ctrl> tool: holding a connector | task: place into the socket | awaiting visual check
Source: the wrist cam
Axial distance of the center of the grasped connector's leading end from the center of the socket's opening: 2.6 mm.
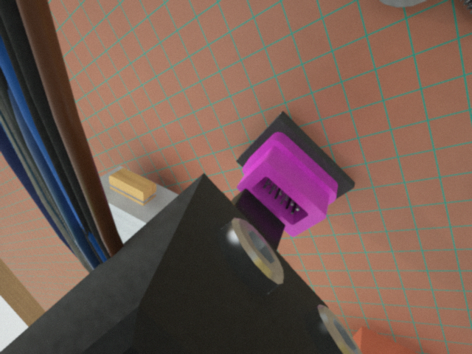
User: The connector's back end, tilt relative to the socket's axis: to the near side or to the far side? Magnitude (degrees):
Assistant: 0°
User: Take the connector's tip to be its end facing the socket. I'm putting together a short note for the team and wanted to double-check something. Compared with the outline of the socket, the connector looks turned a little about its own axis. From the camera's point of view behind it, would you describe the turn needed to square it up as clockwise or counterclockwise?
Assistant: Counterclockwise
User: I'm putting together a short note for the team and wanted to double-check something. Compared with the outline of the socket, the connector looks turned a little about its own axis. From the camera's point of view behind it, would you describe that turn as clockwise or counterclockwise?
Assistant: Clockwise
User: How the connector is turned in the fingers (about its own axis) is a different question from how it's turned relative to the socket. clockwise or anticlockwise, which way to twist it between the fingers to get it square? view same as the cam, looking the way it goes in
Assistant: clockwise
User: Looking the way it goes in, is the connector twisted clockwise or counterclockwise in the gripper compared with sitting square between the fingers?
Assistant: It's twisted counterclockwise in the gripper.
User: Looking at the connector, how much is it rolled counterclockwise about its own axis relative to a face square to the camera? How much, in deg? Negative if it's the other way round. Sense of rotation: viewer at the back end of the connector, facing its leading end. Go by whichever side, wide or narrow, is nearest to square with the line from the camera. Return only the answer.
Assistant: -22
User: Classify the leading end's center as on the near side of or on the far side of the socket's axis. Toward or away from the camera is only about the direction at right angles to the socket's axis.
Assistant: far side
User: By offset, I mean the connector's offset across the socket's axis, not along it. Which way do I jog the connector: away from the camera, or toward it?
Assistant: toward
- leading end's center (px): (259, 211)
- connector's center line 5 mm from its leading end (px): (254, 221)
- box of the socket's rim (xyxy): [250, 175, 309, 225]
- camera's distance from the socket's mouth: 8.8 cm
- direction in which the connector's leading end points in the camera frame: [0.37, -0.52, 0.77]
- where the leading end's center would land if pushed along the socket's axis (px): (261, 206)
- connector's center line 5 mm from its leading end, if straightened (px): (254, 221)
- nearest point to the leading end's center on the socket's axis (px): (277, 206)
